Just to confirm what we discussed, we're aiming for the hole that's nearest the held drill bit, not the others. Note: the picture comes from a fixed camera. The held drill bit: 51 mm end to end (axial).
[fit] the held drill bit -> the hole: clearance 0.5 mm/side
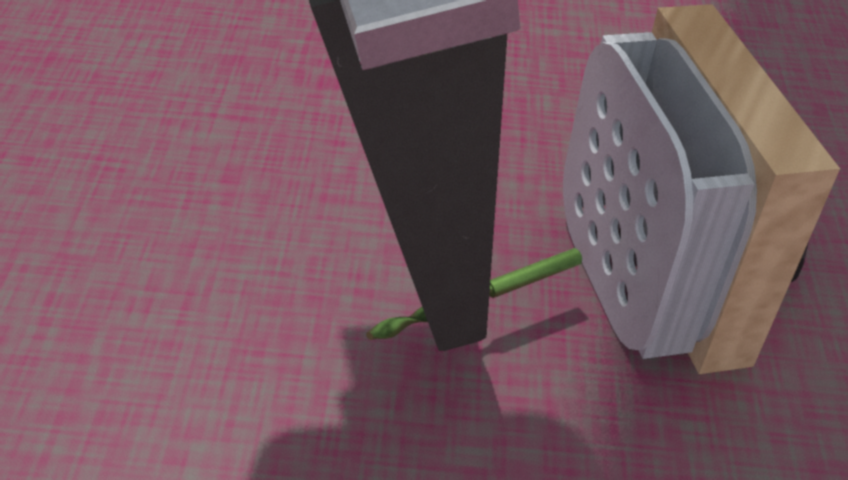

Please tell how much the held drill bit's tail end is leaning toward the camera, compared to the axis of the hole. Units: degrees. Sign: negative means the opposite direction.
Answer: 11
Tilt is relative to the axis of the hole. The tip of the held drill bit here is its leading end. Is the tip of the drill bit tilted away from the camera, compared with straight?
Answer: Yes
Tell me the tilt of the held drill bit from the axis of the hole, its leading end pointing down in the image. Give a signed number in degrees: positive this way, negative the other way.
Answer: -13
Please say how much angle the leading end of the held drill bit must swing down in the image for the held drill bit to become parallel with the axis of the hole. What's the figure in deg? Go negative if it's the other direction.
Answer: 13
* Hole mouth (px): (607, 262)
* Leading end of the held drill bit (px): (578, 255)
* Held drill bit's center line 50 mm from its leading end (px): (375, 333)
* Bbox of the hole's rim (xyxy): [602, 250, 611, 273]
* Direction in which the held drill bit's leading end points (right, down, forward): [0.87, -0.30, 0.39]
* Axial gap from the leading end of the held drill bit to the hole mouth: 6.7 mm
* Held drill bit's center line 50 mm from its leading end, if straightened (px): (352, 281)
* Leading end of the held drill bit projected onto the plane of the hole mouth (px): (607, 252)
